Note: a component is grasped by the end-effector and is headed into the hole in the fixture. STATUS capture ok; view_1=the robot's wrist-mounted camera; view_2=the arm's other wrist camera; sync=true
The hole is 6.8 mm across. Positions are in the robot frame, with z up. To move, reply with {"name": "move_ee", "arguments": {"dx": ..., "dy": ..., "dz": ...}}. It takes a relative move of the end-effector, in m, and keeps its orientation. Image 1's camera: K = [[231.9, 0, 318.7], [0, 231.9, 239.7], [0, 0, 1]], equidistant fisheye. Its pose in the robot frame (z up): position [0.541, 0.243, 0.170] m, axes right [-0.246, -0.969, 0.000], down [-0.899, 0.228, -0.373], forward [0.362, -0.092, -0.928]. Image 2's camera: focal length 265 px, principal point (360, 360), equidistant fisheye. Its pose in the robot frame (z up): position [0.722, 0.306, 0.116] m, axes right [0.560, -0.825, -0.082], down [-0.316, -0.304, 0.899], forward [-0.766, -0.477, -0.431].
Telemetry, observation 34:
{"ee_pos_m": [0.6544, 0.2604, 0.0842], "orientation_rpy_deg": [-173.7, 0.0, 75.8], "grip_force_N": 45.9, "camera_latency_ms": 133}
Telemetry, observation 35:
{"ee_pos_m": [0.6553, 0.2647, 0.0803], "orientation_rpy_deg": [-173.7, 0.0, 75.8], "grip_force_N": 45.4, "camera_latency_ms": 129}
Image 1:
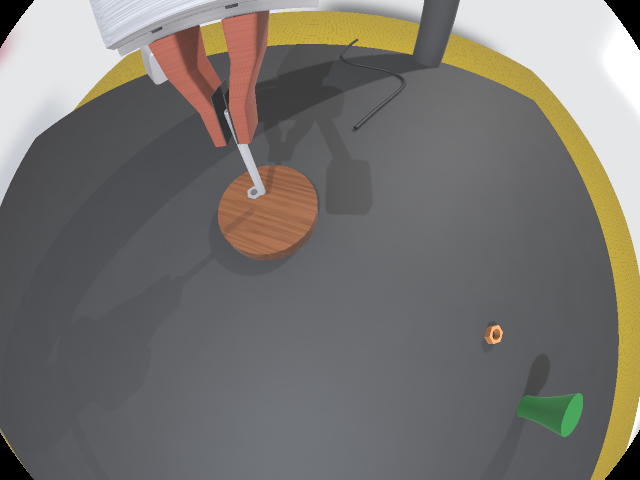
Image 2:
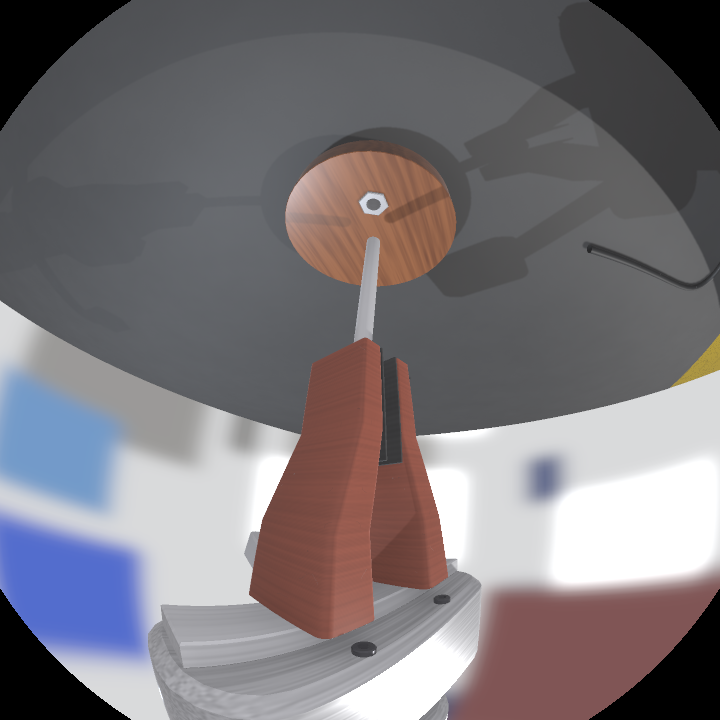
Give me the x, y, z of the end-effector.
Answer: [0.6553, 0.2647, 0.0803]

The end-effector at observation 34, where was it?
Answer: [0.6544, 0.2604, 0.0842]

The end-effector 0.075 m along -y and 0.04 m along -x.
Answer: {"name": "move_ee", "arguments": {"dx": -0.0400, "dy": -0.0750, "dz": 0.0000}}
